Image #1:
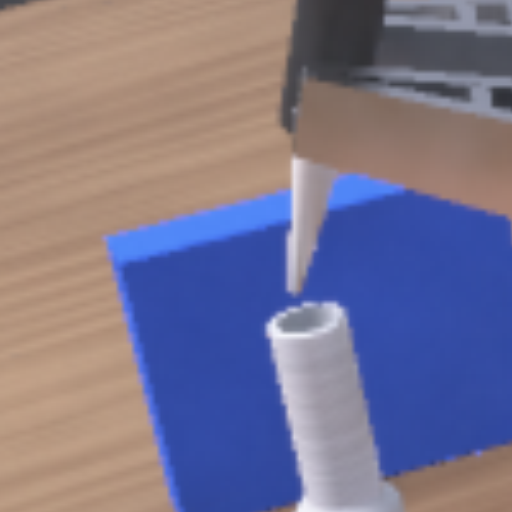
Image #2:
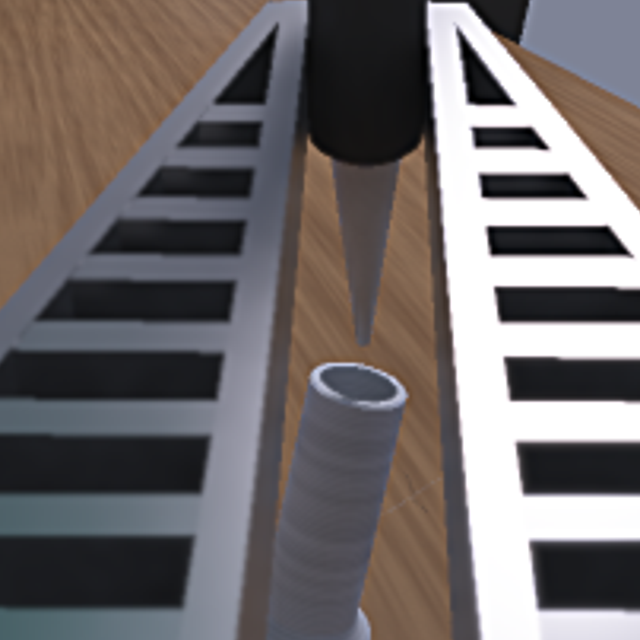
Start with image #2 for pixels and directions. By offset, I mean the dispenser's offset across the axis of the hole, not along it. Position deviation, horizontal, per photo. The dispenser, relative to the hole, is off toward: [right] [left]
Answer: Left
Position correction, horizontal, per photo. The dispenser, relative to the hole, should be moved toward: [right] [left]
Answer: Right
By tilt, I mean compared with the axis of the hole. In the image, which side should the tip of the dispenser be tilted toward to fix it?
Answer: Left
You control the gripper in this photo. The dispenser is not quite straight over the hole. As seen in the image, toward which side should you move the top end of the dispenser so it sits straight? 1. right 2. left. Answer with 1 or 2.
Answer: 1
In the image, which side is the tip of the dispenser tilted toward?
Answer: Right
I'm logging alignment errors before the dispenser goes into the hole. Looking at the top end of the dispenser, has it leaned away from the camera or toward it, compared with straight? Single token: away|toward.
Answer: toward
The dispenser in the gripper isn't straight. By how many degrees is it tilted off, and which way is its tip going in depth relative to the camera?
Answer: 20°, tip away from the camera
